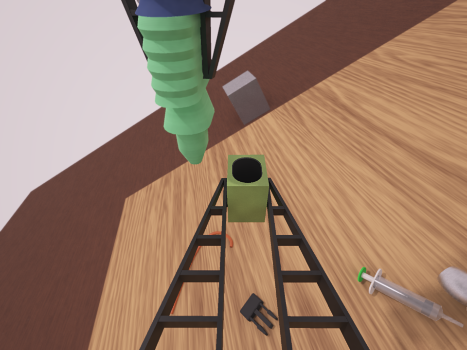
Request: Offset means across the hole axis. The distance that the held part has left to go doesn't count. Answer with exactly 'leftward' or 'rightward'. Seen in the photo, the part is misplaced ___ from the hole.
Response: leftward
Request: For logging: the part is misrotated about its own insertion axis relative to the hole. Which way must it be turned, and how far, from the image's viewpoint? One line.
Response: counterclockwise 4 degrees
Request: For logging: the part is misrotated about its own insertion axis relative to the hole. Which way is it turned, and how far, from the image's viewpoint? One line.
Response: clockwise 4 degrees
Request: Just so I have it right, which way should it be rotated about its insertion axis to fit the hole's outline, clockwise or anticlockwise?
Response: Anticlockwise
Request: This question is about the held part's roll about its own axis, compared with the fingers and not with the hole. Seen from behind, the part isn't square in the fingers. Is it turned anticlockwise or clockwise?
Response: anticlockwise
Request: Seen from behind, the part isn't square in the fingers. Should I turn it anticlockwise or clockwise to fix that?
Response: clockwise
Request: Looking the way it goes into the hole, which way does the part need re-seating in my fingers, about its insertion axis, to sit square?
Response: Clockwise
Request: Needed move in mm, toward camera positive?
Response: 7 mm
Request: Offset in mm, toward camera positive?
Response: -7 mm
